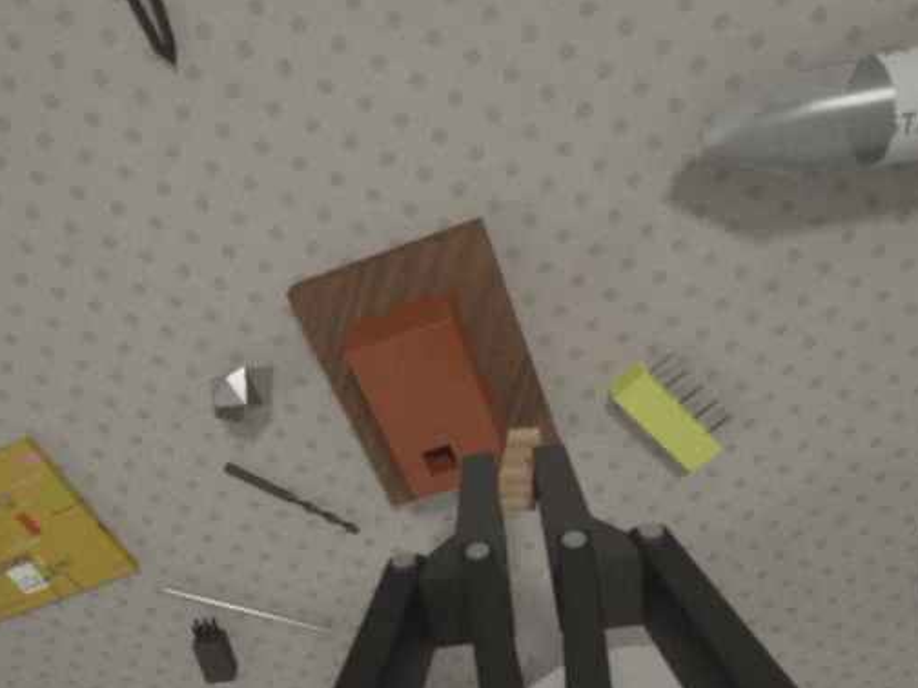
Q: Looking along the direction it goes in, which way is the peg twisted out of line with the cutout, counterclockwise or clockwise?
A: It's twisted 11° clockwise out of line.

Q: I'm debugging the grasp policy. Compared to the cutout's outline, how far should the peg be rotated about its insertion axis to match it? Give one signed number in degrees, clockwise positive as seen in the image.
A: -11°

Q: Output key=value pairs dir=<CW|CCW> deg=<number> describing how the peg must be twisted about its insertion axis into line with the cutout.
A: dir=CCW deg=11

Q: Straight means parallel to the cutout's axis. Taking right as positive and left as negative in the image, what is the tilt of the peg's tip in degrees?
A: 9°

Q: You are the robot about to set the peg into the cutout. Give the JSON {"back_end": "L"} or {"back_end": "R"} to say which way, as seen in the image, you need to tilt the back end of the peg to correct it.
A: {"back_end": "R"}

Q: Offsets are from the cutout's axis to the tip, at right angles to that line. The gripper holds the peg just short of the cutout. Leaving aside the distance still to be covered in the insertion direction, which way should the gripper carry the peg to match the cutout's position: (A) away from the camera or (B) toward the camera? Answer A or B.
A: A

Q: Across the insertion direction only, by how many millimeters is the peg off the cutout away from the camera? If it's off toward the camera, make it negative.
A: -11.5 mm

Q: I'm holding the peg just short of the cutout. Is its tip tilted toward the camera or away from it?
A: Away from the camera.

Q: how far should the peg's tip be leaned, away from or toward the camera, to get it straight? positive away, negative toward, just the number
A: -9°

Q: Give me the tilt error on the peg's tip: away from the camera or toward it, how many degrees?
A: Away from the camera, 9°

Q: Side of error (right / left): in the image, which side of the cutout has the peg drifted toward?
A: Right

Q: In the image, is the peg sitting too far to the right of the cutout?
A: Yes

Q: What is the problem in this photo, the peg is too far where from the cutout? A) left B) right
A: B
